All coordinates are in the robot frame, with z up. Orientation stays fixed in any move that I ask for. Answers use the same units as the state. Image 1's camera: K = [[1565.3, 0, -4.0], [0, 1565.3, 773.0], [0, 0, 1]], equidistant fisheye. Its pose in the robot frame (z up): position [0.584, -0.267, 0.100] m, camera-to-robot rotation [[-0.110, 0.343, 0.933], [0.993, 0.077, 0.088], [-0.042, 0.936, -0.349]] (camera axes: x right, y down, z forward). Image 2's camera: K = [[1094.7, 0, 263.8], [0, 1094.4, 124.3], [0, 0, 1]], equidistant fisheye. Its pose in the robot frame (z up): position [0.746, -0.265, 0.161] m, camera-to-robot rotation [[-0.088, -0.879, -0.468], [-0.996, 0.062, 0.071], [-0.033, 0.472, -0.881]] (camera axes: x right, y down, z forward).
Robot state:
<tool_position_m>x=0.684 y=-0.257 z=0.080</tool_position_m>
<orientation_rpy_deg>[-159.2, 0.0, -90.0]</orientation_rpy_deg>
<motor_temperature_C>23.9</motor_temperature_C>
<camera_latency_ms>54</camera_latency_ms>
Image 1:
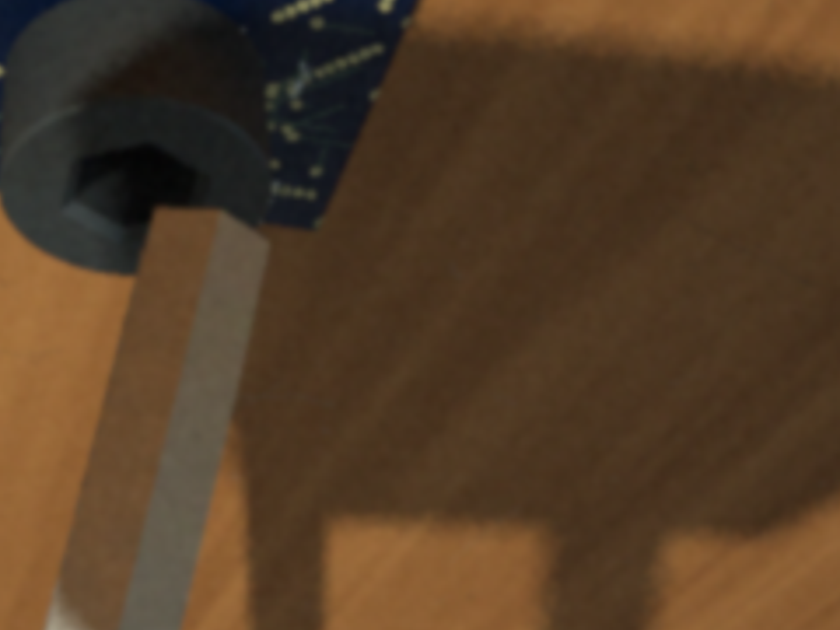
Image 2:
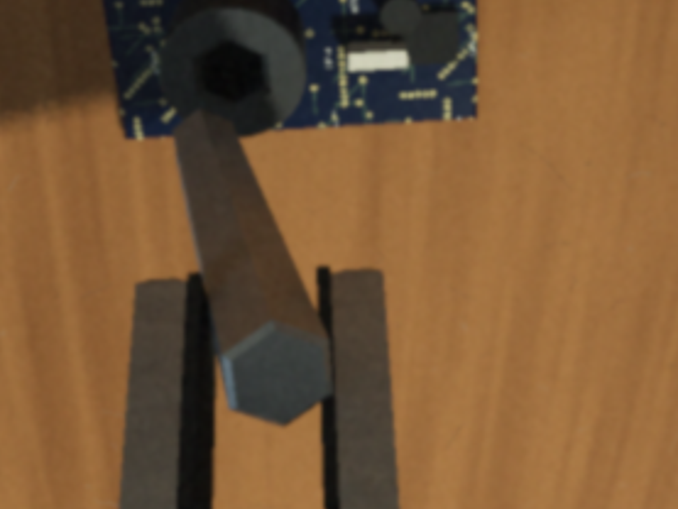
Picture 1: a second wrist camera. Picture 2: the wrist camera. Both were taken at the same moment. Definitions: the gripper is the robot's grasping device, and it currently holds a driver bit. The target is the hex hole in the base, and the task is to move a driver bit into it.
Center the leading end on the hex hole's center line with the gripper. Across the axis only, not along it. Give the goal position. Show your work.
Now at x=0.684 y=-0.257 z=0.080
Move by x=0.006 y=-0.004 z=0.000
x: 0.684 + 0.006 = 0.690
y: -0.257 - 0.004 = -0.261
z: 0.080 + 0.000 = 0.080
So: x=0.690 y=-0.261 z=0.080

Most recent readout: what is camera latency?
54 ms
